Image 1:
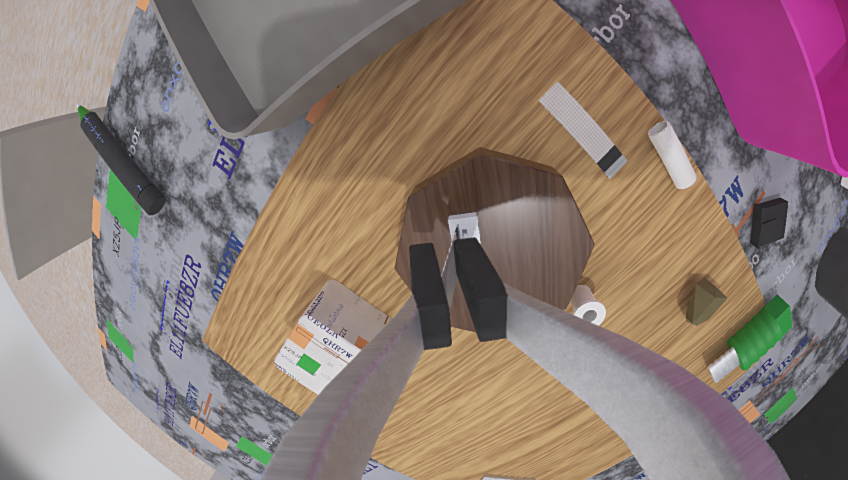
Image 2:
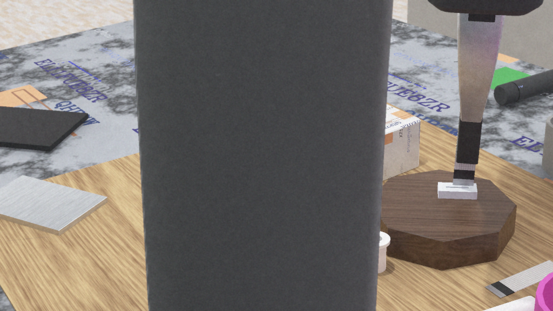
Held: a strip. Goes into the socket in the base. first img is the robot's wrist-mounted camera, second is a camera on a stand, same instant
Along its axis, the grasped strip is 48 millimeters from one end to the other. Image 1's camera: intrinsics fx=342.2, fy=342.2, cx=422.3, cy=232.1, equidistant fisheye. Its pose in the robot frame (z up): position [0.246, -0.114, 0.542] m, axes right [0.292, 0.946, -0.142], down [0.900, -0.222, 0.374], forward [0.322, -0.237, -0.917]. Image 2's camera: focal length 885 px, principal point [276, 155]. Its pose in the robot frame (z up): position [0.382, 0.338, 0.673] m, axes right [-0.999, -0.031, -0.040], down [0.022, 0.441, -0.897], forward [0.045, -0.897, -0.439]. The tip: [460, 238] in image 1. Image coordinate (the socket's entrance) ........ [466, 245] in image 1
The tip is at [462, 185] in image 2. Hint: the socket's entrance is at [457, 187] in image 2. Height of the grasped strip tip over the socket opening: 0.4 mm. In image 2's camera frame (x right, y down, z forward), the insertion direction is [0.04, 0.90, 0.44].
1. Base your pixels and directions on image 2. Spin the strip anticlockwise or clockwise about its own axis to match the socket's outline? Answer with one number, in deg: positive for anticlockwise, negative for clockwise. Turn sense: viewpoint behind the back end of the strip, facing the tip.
0
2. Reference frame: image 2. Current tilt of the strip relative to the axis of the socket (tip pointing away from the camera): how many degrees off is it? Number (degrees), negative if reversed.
-3
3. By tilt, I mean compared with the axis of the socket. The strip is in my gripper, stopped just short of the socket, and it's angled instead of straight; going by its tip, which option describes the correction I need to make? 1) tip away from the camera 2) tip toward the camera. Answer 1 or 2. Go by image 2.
1
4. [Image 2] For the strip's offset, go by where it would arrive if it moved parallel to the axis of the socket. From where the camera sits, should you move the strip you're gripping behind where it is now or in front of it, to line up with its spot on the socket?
In front
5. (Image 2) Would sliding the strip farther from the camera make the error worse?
Yes
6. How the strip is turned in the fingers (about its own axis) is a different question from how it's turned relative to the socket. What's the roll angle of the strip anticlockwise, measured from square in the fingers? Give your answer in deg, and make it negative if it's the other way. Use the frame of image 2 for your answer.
+5
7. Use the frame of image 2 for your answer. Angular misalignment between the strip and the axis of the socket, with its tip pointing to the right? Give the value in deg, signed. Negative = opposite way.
-2
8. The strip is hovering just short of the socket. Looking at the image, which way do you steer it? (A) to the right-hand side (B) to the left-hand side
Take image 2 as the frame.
B
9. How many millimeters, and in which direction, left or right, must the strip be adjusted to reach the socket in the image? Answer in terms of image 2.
3 mm, left
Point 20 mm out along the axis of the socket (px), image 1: [465, 269]
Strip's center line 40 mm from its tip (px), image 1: [446, 289]
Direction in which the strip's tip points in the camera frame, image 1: [0.19, -0.34, 0.92]
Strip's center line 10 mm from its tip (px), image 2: [464, 169]
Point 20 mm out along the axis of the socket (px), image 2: [459, 157]
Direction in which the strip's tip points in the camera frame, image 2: [-0.01, 0.92, 0.40]
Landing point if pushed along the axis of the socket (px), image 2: [462, 185]
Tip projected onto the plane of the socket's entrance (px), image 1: [460, 238]
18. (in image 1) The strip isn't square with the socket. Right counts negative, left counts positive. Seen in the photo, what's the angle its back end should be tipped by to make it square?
-3°
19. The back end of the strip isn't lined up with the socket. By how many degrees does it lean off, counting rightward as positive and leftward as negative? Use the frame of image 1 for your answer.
-3°
